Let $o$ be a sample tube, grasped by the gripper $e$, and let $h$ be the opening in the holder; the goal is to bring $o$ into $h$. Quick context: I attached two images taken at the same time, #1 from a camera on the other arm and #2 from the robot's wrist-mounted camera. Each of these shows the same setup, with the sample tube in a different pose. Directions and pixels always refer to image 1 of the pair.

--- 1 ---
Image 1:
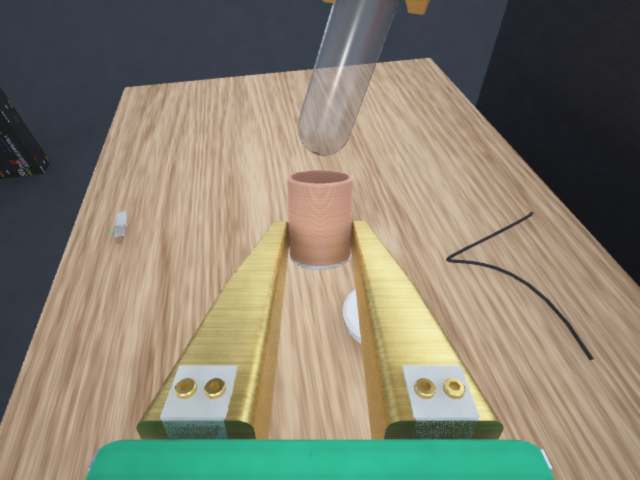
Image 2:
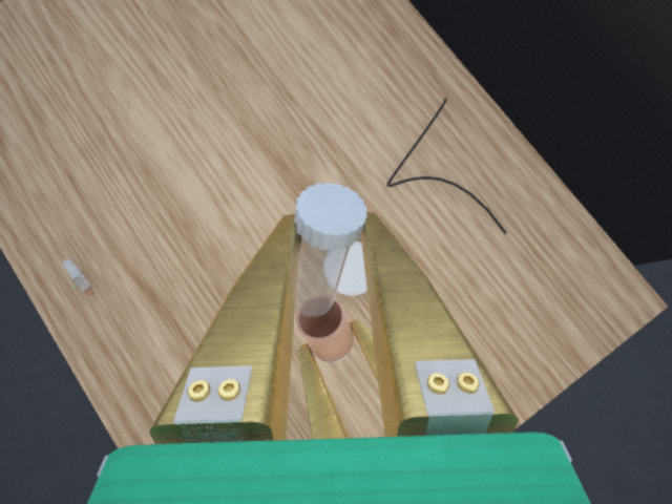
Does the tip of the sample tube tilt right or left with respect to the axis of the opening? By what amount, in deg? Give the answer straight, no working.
left, 19 degrees

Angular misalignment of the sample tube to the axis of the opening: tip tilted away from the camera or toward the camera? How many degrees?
away, 4 degrees

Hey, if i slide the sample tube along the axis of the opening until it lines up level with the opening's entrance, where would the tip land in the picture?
(316, 174)

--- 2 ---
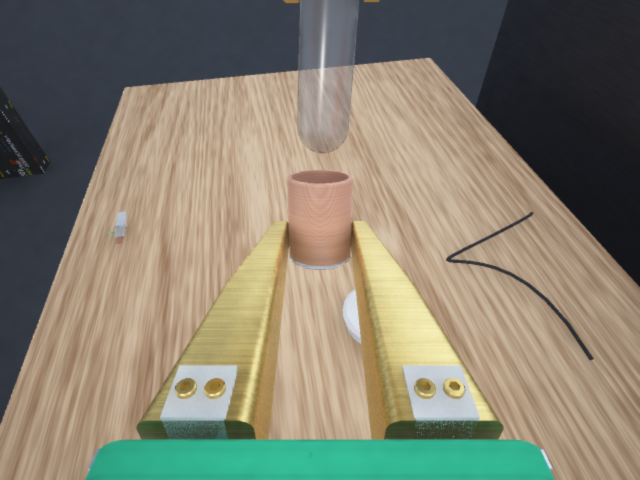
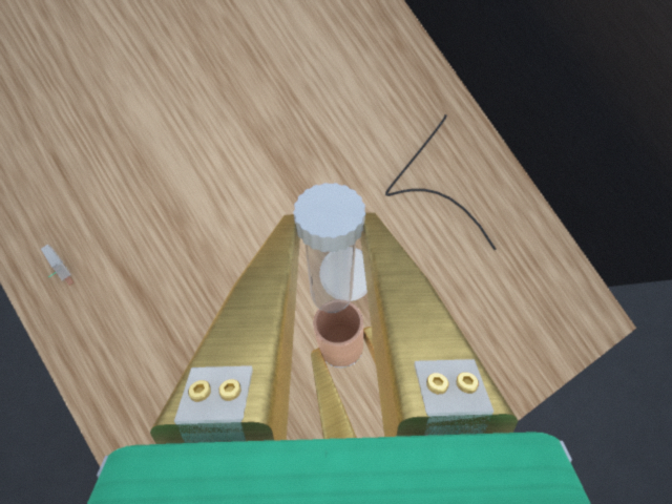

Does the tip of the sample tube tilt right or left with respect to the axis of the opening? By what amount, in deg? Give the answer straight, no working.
left, 3 degrees

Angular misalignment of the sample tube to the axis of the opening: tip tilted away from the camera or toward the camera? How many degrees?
away, 1 degree

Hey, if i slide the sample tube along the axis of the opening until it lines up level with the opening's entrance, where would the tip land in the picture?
(321, 172)

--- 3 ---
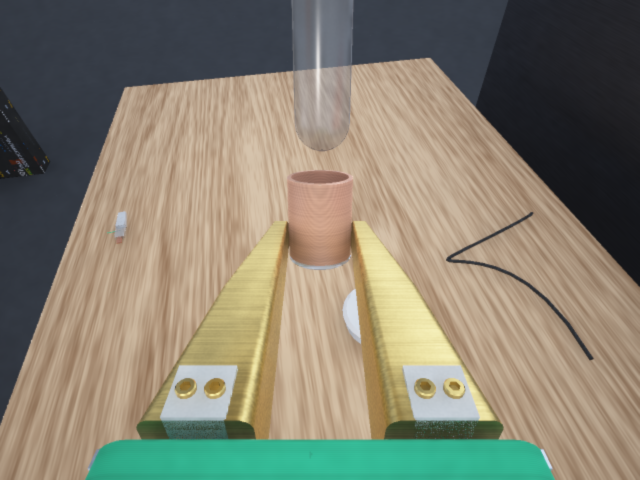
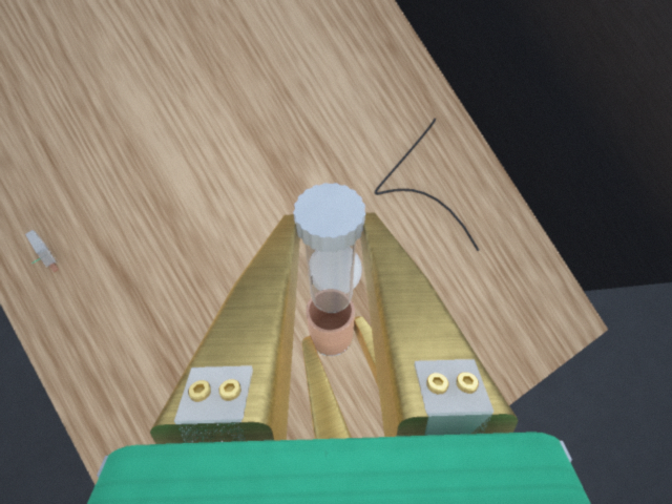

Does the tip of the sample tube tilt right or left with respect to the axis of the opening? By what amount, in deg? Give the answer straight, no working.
0 degrees

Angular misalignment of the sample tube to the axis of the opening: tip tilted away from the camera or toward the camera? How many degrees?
0 degrees

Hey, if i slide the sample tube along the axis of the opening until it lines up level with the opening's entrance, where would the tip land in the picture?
(322, 176)

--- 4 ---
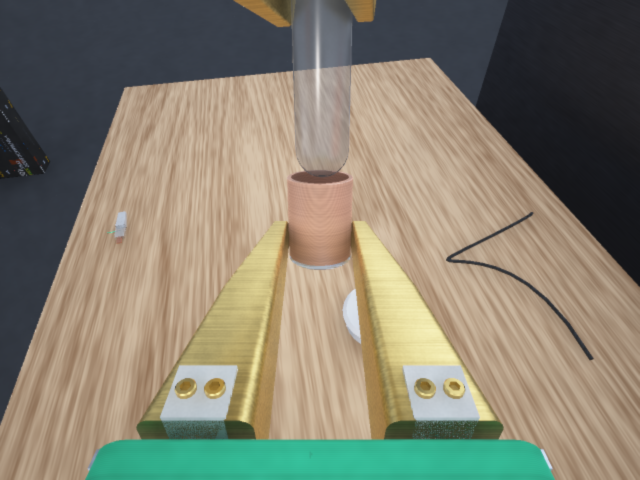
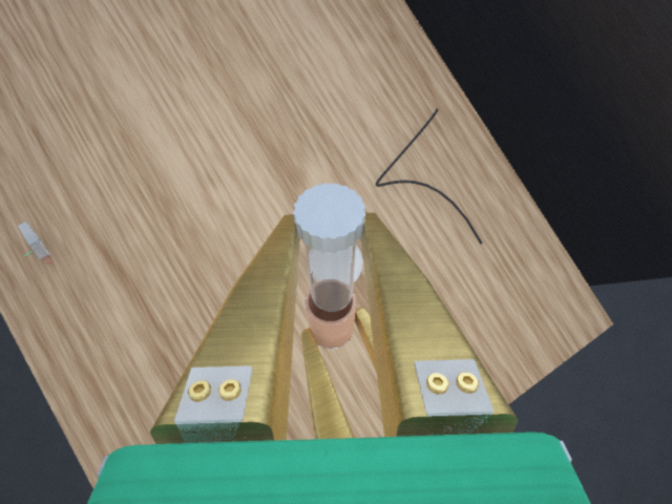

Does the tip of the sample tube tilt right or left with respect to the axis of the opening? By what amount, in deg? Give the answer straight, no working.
0 degrees

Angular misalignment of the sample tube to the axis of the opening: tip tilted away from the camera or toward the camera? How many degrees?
0 degrees

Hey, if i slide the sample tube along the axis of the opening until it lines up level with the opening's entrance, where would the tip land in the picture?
(322, 176)

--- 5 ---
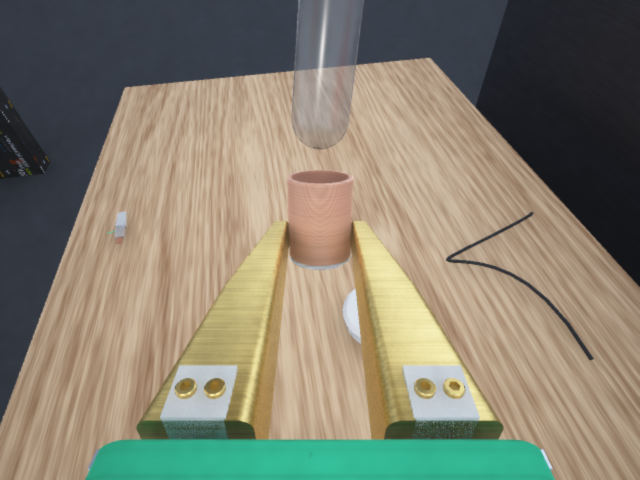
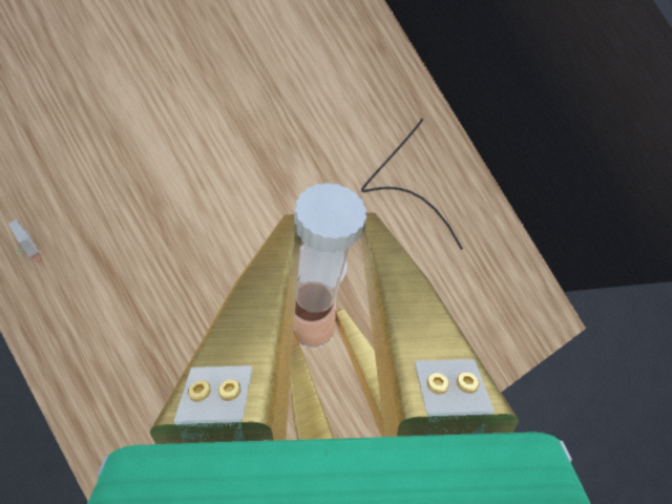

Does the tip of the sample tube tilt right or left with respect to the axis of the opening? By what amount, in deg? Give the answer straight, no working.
left, 6 degrees

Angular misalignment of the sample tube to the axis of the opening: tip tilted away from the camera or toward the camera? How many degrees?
away, 2 degrees

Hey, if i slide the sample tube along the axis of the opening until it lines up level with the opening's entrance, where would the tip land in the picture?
(317, 179)
